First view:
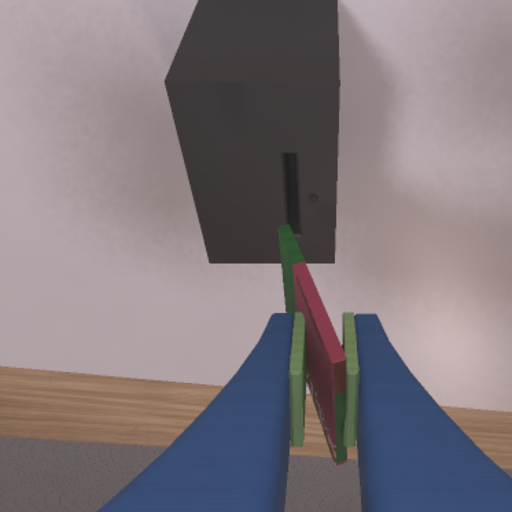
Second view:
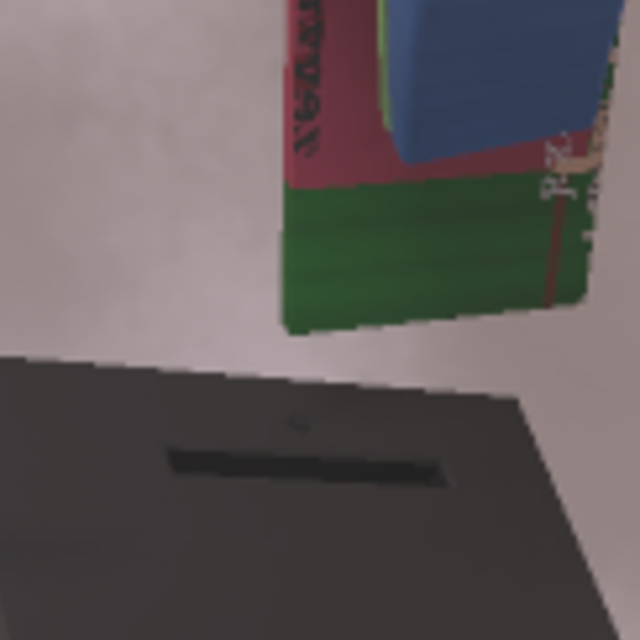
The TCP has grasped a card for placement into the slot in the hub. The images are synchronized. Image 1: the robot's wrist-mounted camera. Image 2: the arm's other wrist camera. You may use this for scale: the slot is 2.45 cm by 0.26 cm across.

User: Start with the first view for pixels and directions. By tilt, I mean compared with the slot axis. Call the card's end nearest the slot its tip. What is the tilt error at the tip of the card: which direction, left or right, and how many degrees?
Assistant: Left, 16°
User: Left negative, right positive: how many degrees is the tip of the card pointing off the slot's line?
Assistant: -16°
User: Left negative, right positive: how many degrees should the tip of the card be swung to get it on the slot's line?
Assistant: 16°
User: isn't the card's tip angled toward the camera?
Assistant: no
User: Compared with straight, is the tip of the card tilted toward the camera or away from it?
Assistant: The tip is tilted 15° away from the camera.
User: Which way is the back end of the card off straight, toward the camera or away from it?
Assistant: Toward the camera, by 15°.
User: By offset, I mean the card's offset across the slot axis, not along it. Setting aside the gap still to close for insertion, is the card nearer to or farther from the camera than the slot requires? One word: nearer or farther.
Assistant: farther
